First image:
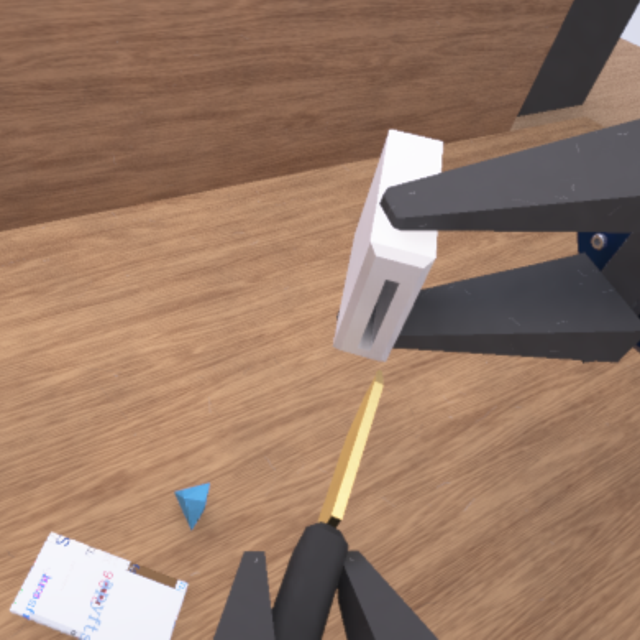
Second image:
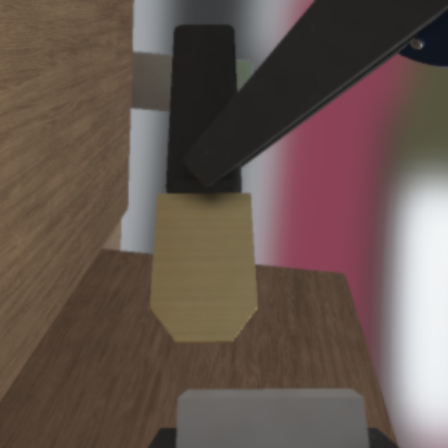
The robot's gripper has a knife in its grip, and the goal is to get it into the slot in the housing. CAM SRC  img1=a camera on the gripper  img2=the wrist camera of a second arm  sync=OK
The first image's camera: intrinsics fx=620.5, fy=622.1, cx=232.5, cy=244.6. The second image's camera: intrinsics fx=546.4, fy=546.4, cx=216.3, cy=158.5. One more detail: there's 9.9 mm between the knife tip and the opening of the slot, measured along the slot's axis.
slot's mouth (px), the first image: (377,317)
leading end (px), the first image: (372,384)
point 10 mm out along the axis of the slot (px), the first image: (372,351)
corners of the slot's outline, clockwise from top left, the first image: (385,279), (399,283), (369,351), (357,347)
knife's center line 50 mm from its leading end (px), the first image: (303,597)
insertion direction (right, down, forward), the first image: [0.27, -0.67, 0.69]
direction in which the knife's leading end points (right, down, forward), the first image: [0.40, -0.63, 0.66]
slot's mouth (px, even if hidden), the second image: (259,391)
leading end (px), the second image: (203,342)
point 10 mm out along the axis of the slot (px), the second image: (257,344)
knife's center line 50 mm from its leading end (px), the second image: (204,162)
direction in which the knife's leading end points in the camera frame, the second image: [0.01, 0.80, -0.60]
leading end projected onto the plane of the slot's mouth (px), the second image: (203,390)
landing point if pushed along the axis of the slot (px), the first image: (377,351)

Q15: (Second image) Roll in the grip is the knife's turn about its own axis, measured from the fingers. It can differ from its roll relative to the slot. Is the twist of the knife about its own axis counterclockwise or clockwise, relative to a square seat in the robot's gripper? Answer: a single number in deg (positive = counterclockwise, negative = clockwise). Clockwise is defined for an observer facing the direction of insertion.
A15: -8

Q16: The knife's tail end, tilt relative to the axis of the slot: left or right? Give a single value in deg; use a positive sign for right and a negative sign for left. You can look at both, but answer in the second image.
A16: 0

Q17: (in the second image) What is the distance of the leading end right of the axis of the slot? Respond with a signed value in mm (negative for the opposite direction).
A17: -12.1

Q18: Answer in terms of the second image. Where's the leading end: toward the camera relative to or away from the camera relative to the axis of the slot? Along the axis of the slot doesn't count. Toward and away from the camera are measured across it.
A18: toward

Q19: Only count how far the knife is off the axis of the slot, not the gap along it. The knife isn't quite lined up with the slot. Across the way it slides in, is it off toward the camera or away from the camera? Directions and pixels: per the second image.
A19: toward

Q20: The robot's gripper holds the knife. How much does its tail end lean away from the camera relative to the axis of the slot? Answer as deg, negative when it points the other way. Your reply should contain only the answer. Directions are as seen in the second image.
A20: 8

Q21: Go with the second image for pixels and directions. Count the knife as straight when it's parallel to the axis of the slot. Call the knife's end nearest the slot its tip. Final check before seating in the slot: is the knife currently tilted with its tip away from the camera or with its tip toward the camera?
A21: It is tilted with its tip 8° toward the camera.

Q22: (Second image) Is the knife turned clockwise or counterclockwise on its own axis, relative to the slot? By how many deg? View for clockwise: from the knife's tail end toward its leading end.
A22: clockwise, 1°
